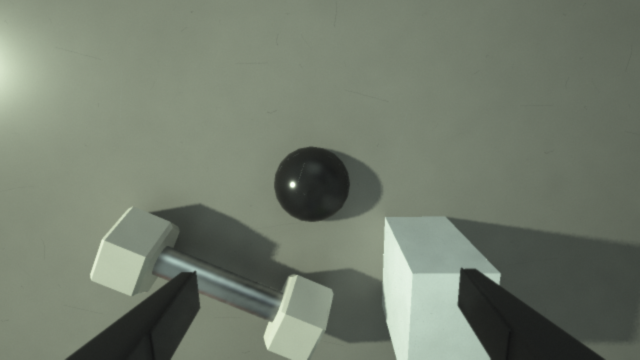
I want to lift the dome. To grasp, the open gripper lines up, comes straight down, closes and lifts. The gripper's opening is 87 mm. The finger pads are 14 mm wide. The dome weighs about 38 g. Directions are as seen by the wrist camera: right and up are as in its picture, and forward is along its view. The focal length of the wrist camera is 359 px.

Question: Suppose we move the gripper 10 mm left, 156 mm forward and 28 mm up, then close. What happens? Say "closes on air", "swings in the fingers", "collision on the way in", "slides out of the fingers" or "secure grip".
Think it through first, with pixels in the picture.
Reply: Open fingertips: (254, 191) and (367, 190)
Their height above the table: 21 mm
Way in: clear.
The fingers overlap it by 10 mm from their tips.
They meet a corner or a slope.
That's too steep for friction to hold.
Answer: slides out of the fingers

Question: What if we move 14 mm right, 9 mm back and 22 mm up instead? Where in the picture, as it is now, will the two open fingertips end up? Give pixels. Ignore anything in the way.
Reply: (234, 228) and (515, 224)

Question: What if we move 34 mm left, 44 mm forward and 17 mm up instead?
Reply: (157, 222) and (347, 220)

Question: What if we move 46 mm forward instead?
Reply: (232, 259) and (420, 257)

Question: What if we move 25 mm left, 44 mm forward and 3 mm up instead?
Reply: (177, 253) and (366, 251)
